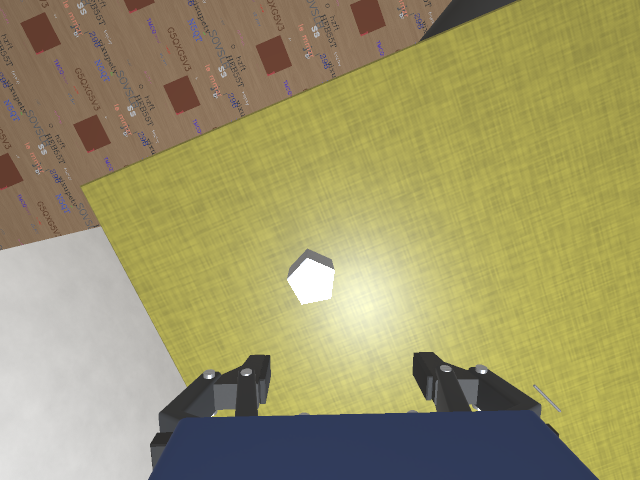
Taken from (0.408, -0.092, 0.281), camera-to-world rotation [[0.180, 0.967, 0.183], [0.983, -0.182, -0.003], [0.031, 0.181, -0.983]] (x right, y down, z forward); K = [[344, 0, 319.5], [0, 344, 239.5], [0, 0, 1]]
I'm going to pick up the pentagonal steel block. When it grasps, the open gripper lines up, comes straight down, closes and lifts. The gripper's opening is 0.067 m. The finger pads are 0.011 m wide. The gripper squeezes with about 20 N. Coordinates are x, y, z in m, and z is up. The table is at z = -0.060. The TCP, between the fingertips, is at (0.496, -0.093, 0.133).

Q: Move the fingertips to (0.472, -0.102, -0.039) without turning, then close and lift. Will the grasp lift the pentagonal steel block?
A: No.

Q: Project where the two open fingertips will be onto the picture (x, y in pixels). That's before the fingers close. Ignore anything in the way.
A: (275, 246) and (346, 246)

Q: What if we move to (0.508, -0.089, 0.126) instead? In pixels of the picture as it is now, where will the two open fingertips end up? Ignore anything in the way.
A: (284, 378) and (418, 375)

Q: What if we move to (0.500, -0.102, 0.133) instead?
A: (252, 376) and (394, 373)

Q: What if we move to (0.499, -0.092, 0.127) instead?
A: (275, 364) and (412, 362)

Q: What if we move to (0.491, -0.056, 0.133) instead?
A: (345, 341) and (487, 339)

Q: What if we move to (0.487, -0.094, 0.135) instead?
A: (264, 350) and (410, 348)

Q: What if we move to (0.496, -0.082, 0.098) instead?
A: (295, 329) and (413, 328)

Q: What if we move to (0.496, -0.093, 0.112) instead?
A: (275, 344) and (401, 342)
